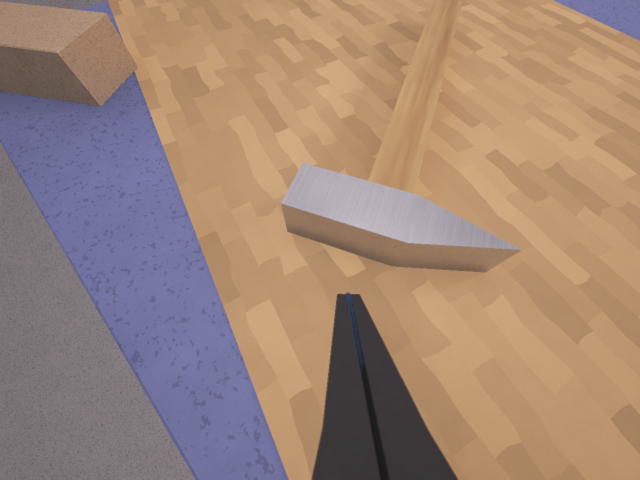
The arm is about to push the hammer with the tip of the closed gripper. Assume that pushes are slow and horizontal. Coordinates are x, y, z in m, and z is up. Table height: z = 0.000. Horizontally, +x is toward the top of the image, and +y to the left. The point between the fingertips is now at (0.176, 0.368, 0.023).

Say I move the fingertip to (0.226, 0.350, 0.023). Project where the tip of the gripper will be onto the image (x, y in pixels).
(378, 204)

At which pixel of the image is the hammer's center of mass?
(380, 197)

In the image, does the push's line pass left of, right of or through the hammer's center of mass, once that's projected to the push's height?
Through it

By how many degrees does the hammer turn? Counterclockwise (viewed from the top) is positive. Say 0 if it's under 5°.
0
